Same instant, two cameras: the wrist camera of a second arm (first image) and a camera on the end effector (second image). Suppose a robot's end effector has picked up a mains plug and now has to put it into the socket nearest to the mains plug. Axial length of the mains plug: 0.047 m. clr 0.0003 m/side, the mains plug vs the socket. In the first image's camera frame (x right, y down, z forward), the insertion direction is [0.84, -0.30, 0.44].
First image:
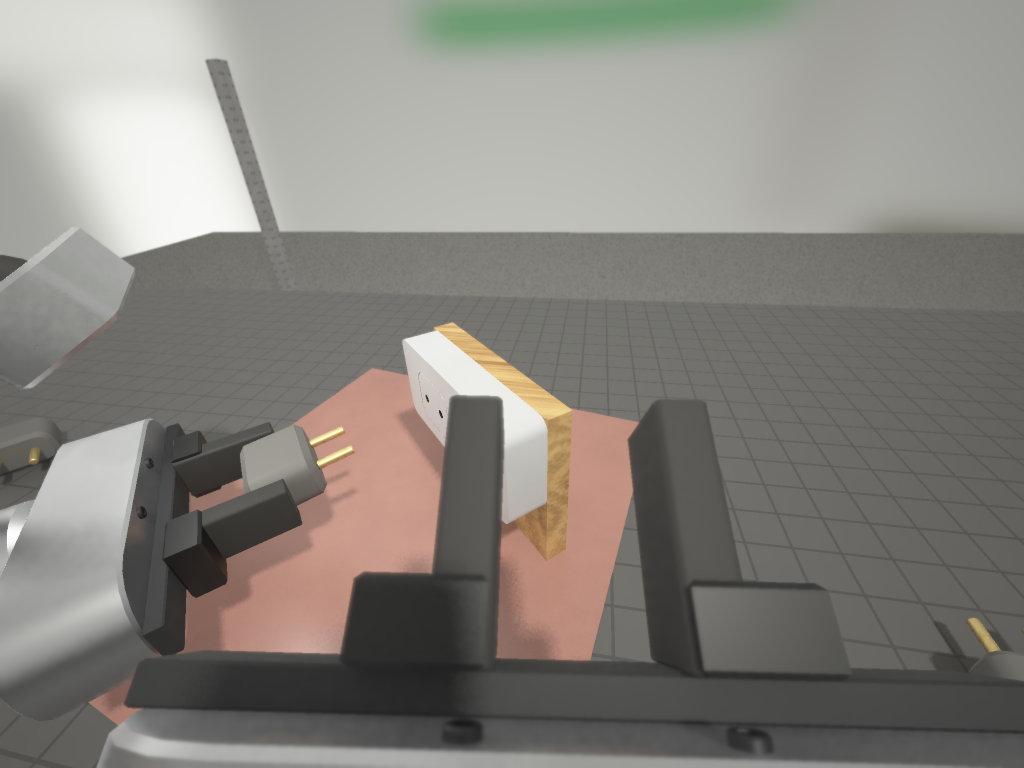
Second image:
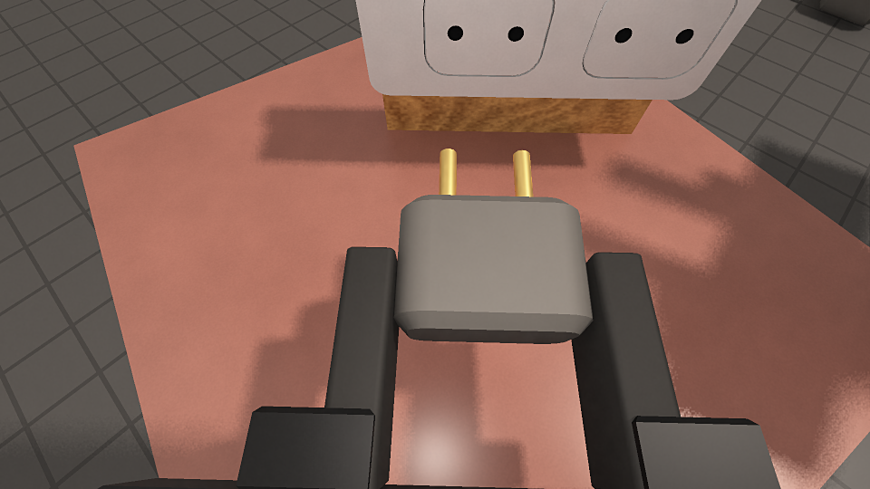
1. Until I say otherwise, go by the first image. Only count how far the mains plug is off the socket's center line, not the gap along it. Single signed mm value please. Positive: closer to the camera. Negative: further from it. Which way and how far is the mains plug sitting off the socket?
-3.2
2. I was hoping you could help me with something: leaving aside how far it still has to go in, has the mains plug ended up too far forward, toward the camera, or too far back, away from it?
back
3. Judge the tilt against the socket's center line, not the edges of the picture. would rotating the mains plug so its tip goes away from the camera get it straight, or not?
yes
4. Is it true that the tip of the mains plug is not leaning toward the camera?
No
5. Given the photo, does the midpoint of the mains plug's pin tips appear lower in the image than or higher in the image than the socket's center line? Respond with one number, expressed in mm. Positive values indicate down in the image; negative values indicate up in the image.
+1.4
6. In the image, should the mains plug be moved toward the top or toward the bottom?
Top
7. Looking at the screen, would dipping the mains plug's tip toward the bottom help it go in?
Yes
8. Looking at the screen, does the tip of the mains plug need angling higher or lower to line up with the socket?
Lower
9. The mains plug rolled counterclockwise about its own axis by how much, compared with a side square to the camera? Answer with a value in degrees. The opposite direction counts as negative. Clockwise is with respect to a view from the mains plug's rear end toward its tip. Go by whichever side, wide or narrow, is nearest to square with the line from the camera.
-35
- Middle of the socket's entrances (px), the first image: x=433, y=406
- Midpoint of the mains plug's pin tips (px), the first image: x=348, y=438
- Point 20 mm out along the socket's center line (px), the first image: x=399, y=418
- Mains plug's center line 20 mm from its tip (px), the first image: x=309, y=457
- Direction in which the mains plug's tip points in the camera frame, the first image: [0.84, -0.41, 0.37]
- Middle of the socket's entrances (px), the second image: x=485, y=33
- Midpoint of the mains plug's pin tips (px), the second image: x=484, y=153
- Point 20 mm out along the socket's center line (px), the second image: x=488, y=75
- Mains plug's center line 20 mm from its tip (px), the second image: x=486, y=222
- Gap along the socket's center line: 46.8 mm
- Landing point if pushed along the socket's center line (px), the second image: x=478, y=42
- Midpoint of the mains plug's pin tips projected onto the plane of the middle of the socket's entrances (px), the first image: x=433, y=408
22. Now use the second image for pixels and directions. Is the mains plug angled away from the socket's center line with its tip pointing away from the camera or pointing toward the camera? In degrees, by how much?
7 deg toward
